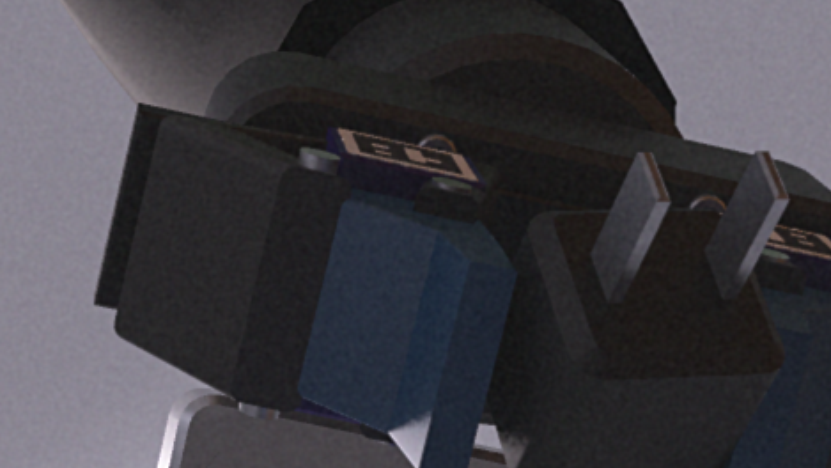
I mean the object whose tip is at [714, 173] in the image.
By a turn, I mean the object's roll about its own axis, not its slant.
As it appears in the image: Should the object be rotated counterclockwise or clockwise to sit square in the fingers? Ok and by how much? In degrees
Clockwise, 17°
